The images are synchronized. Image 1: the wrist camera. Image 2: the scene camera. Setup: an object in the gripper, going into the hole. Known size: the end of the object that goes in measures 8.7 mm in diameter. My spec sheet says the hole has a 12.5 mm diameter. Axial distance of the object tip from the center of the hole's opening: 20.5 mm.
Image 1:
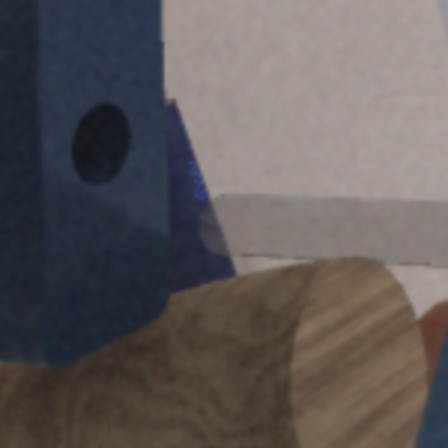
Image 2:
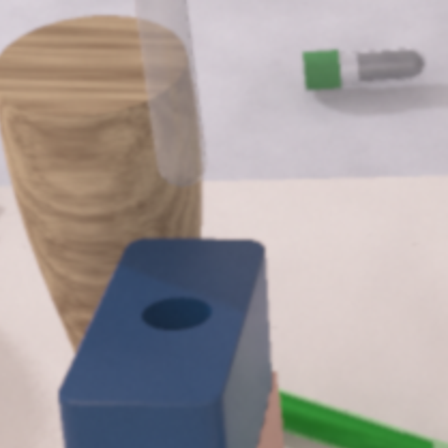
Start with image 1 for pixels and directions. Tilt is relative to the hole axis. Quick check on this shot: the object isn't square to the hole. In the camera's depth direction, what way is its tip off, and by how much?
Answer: Toward the camera, 3°
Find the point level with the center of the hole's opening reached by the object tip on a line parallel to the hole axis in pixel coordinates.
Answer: [99, 216]
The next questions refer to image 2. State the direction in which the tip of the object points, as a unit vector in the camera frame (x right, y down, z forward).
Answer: [0.05, 0.91, 0.42]
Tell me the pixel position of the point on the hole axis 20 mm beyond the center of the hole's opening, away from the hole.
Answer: [168, 212]
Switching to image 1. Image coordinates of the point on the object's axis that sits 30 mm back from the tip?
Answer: [382, 231]
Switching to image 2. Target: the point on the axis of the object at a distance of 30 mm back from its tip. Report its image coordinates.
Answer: [163, 23]
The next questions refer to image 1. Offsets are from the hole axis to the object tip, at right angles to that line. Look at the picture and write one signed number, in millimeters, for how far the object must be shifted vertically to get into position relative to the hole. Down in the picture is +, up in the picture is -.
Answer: -10.9 mm
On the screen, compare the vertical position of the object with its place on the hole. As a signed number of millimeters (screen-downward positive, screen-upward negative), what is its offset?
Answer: +10.9 mm
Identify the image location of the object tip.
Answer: [205, 222]
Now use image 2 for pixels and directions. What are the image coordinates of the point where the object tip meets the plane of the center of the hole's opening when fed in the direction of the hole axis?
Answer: [192, 284]
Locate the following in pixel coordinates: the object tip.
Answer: [185, 183]
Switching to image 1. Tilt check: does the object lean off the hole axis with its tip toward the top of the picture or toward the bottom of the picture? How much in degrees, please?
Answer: 0°
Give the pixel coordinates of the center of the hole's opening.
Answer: [102, 143]
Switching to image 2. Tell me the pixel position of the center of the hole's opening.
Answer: [176, 313]
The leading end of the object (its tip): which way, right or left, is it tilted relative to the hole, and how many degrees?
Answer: Right, 3°
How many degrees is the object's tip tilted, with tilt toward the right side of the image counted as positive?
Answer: 3°
